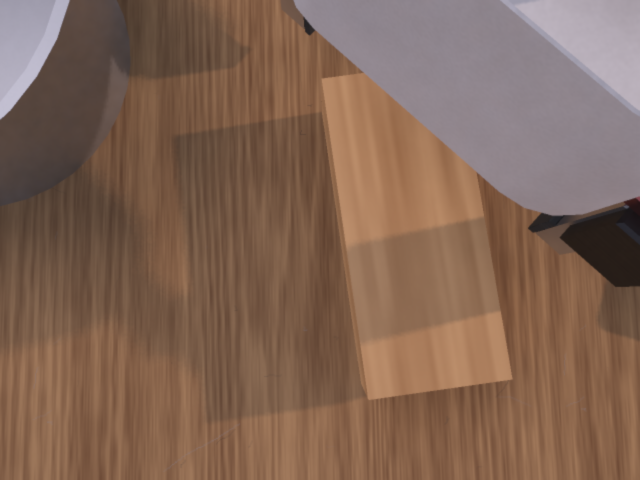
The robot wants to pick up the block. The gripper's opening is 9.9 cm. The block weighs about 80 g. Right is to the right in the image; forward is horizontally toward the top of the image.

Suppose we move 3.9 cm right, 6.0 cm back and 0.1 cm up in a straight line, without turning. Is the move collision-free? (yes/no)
no
